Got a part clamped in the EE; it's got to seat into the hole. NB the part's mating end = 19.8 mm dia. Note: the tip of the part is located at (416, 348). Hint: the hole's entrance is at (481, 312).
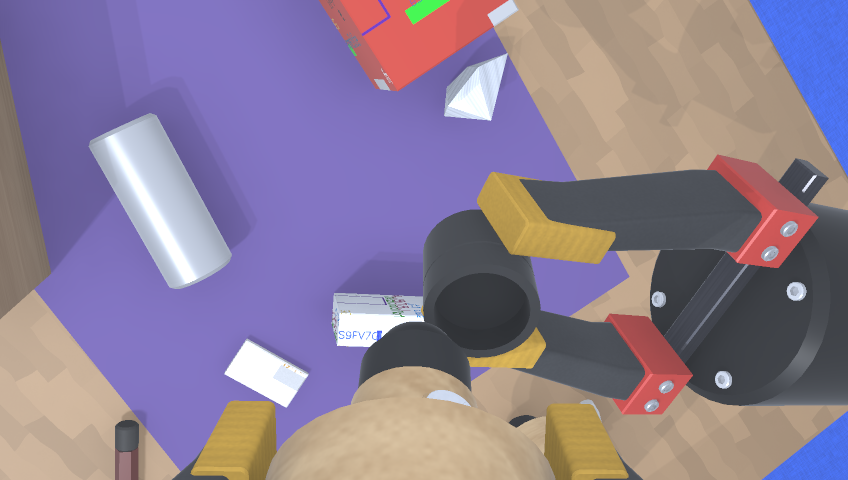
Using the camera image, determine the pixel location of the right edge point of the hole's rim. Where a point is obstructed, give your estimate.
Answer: (530, 310)
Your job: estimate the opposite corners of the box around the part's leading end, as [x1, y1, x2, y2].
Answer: [381, 321, 451, 374]
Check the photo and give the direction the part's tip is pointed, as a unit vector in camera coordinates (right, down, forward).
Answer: [0.01, -0.56, 0.83]
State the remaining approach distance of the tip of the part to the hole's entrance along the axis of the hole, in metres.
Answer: 0.0026 m
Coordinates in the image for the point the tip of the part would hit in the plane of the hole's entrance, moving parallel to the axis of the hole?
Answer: (416, 340)
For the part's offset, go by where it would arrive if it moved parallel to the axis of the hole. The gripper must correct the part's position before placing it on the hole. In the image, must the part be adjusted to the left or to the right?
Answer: To the right
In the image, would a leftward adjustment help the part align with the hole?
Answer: No
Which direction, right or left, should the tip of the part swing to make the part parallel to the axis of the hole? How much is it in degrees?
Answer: Left, 1°
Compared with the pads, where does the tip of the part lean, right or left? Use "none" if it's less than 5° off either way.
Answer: none
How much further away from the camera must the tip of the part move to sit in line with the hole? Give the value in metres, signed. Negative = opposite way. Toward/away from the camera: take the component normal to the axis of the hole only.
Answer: -0.0070
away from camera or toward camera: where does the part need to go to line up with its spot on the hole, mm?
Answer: toward camera, 7.0 mm
